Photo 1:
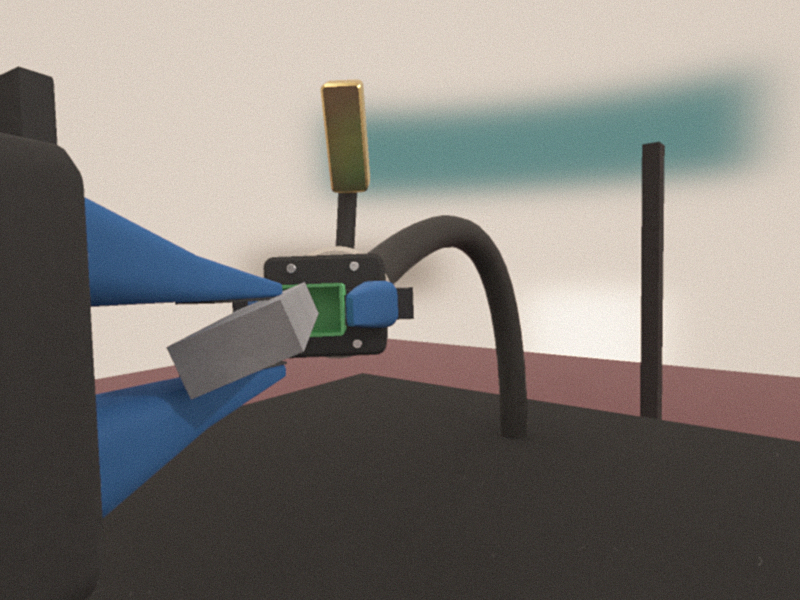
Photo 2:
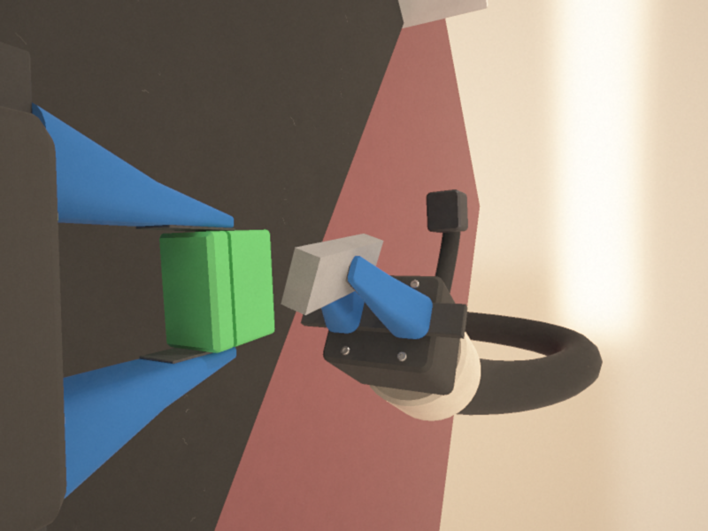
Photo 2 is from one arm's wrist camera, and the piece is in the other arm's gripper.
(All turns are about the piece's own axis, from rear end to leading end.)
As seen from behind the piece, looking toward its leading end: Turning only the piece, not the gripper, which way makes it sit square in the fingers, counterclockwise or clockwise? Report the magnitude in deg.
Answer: clockwise, 21°
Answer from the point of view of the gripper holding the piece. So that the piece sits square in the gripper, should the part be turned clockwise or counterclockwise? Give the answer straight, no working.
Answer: clockwise
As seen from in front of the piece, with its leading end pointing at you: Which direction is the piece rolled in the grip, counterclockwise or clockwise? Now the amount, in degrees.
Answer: clockwise, 21°
